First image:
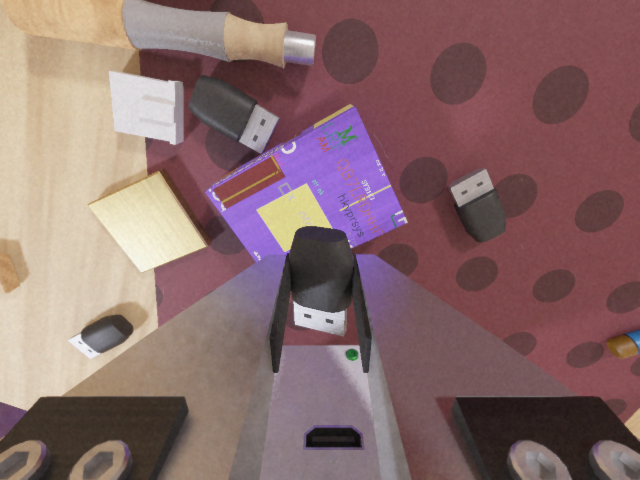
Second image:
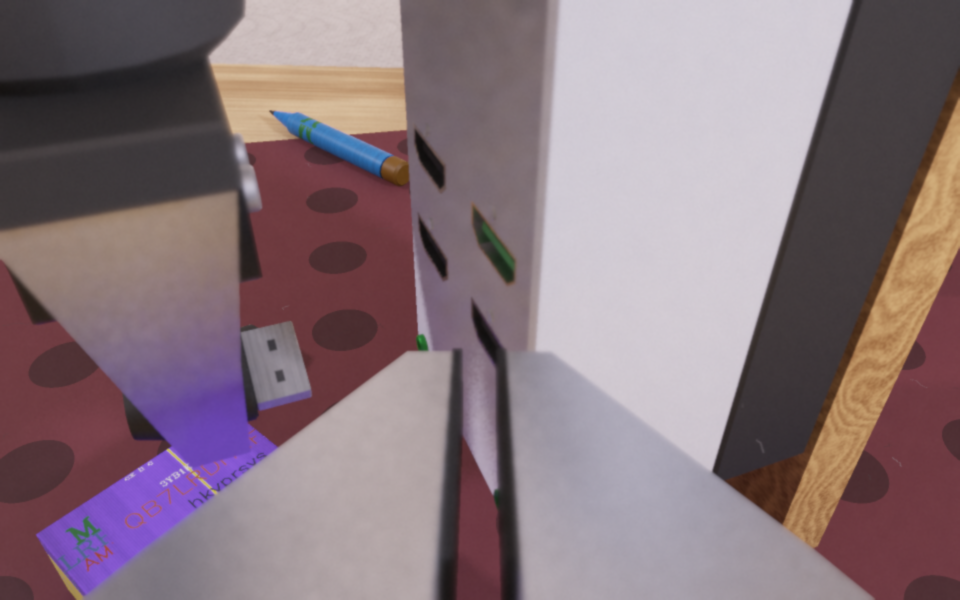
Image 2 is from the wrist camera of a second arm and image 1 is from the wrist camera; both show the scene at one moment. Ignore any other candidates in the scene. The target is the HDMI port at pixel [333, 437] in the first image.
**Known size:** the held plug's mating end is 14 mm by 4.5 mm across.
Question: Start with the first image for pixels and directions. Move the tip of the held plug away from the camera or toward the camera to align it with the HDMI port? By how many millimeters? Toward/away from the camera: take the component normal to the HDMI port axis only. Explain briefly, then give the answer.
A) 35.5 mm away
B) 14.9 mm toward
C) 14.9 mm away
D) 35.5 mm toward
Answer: The first image: tip at (321, 325), HDMI port at (333, 437)
The second image: tip at (302, 360), HDMI port at (432, 250)
Let g be the gap along the axis, d the offset away from the first image's camera, and s the offset to the right in the first image
s ≈ -3.6 mm
In the first image it looks 25.6 mm out along the axis: 0.51 g + 0.86 d + 0.03 s = 25.6
In the second image it looks 26.0 mm out along the axis: 0.97 g + 0.15 d + 0.2 s = 26.0
Solving: g = 25.2 mm, d = 14.9 mm
=> B
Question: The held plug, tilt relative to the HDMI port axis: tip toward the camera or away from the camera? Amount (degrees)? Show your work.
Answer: If it were straight, the held plug would be seen about 48° from end-on
It's seen about 48° from end-on
Its rear end leans 48 - 48 = 0°
=> 0°
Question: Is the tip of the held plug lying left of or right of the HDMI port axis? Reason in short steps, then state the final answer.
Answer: Tip at (321, 325), HDMI port at (333, 437)
Gap along the axis ≈ 25.3 mm
Pushed straight in, it lands at (321, 388)
Its miss has a component of 12.3 px left
Scale that way ≈ 3.45 px/mm
Offset = 12.3 / 3.45 = 3.6 mm
=> Left
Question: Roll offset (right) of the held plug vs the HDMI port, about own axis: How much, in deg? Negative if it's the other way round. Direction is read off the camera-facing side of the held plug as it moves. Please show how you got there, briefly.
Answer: Across its tip, its midline runs from (298, 319) to (346, 331)
Matched to the HDMI port, that would run from (296, 325) to (346, 325)
So it's rolled about 20° left
=> -20
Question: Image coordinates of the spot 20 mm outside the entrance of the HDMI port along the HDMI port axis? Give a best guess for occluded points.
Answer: (334, 386)
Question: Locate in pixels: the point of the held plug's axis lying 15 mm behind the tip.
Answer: (321, 280)
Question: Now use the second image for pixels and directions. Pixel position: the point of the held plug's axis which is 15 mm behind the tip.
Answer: (212, 382)
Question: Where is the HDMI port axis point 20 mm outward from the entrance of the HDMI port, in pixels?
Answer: (318, 274)
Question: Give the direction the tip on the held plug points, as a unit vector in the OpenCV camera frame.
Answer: [0.93, -0.23, 0.30]
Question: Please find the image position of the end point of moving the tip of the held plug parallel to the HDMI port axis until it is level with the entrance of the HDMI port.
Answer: (441, 326)
